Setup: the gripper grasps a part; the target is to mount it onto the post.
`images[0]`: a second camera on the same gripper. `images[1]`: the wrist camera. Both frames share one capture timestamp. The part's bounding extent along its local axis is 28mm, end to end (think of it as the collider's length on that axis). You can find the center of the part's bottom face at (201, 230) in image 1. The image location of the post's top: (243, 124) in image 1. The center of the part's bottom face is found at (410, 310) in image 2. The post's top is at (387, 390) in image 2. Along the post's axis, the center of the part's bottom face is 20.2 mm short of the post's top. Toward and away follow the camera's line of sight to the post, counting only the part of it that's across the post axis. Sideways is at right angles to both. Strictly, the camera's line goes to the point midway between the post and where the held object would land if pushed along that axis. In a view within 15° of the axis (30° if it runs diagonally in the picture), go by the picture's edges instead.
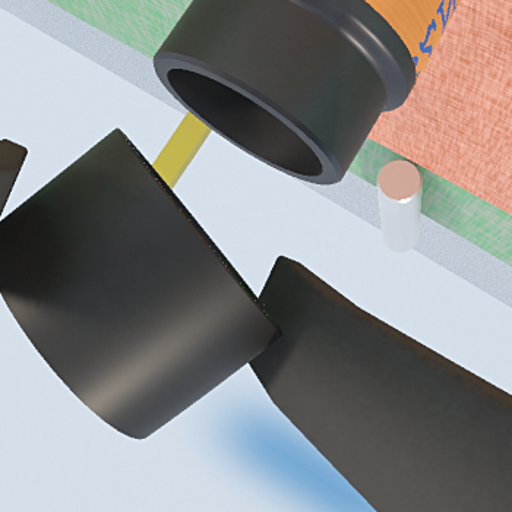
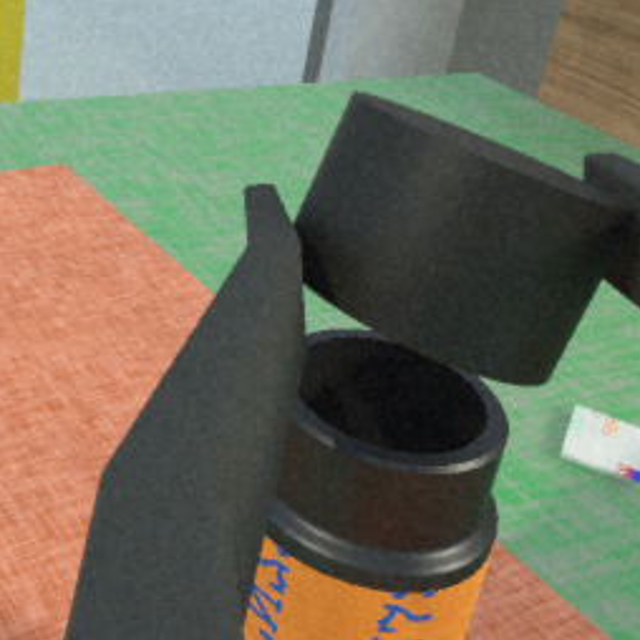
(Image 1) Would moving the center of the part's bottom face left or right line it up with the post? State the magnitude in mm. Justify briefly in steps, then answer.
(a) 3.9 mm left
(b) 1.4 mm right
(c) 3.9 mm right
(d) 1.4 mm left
Leading end at (201, 230), post at (243, 124)
Gap along the axis ≈ 20.2 mm
Pushed straight on, it lands at (268, 128)
Its miss has a component of 22.8 px right
Scale that way ≈ 5.85 px/mm
Offset = 22.8 / 5.85 = 3.9 mm
=> a
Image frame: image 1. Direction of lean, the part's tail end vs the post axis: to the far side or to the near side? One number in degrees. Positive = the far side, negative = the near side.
7
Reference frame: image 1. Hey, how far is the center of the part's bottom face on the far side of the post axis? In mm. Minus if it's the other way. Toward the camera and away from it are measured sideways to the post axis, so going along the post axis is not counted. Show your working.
Image 1: leading end at (201, 230), post at (243, 124)
Image 2: leading end at (410, 310), post at (387, 390)
Let g be the gap along the axis, d the offset away from image 1's camera, and s the offset to the right in image 1
s ≈ 3.9 mm
In image 1 it looks 17.9 mm out along the axis: 0.97 g + 0.24 d = 17.9
In image 2 it looks 0.4 mm across the axis (right is positive): -0.53 d - 0.85 s = 0.4
Solving: g = 20.2 mm, d = -7.0 mm
=> -7.0
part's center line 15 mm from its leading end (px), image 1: (128, 287)
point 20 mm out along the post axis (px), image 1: (180, 219)
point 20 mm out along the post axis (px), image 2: (413, 288)
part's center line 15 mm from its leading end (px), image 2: (452, 223)
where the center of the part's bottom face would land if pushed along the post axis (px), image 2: (383, 417)
